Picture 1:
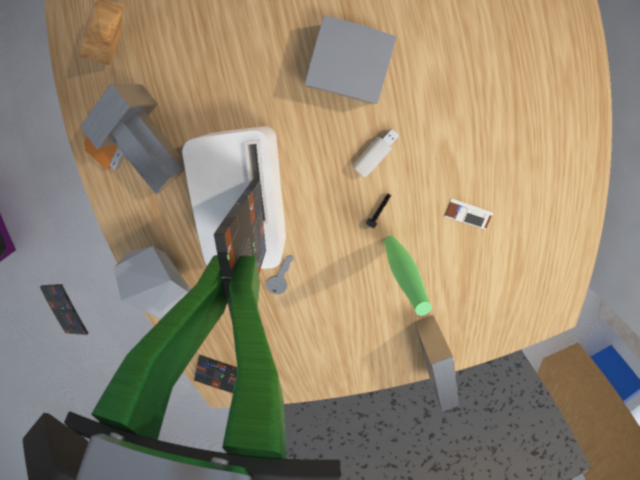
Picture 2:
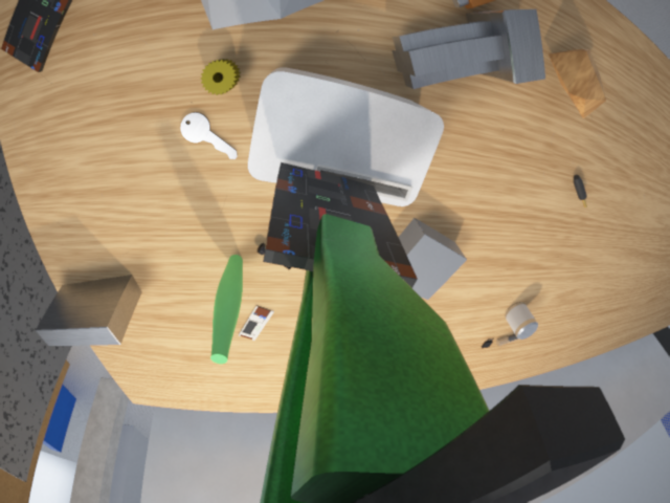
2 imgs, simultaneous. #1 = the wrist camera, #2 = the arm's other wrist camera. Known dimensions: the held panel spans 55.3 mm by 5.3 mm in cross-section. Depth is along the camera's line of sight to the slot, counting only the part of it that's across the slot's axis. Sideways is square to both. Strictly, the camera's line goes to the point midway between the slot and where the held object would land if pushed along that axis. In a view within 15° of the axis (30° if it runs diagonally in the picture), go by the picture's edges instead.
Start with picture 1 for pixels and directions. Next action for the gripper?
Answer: Turn the held panel 3° counterclockwise, as seen from its tail end. Shift the held panel 13.6 mm left and 19.5 mm to the near side. Then guide it straight in.
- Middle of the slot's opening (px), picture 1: (256, 184)
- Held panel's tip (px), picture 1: (259, 216)
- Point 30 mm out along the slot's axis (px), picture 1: (247, 196)
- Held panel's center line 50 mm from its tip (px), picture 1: (244, 251)
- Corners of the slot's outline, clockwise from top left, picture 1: (247, 144), (256, 143), (265, 221), (257, 221)
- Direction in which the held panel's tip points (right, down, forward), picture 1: [-0.01, -0.47, 0.88]
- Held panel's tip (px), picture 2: (326, 177)
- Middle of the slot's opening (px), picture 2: (365, 184)
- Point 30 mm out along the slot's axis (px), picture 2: (376, 208)
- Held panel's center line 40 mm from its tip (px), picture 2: (333, 210)
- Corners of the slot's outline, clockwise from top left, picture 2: (320, 170), (408, 189), (405, 198), (318, 180)
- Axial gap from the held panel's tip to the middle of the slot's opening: 2.0 mm
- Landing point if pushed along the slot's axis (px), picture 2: (326, 176)
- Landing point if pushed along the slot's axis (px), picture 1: (260, 215)

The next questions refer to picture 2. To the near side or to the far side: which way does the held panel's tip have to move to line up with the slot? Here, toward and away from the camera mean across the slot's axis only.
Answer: Far side
